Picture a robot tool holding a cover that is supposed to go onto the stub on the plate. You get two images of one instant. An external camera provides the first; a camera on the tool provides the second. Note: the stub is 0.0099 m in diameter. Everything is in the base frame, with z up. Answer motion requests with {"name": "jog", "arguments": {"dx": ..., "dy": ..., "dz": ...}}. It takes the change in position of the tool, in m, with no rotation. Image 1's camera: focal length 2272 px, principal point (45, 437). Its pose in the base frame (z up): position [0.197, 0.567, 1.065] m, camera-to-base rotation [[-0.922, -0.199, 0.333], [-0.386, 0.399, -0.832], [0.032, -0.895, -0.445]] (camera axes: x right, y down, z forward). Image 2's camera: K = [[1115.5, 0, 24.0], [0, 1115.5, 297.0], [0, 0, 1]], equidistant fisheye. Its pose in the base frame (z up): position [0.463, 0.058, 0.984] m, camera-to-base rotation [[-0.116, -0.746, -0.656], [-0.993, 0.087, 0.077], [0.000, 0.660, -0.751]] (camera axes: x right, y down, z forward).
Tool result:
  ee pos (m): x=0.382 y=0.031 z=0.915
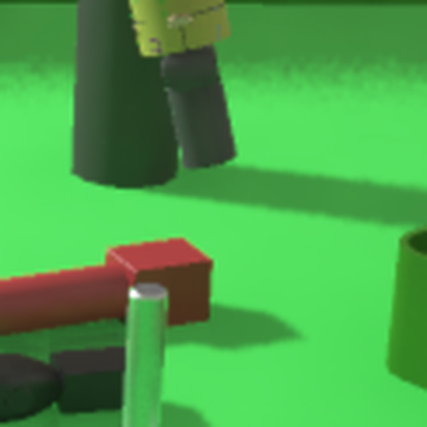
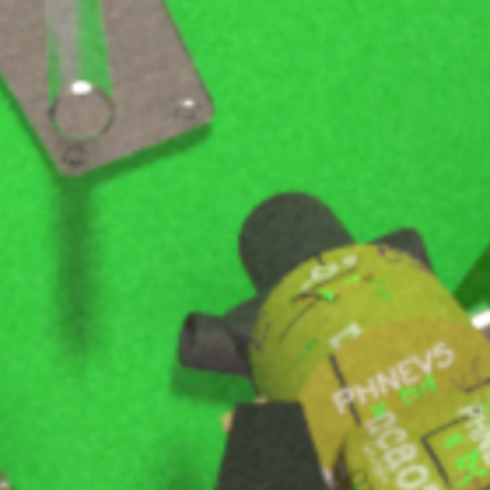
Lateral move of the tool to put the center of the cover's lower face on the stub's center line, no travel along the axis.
{"name": "jog", "arguments": {"dx": 0.006, "dy": 0.026, "dz": 0.000}}
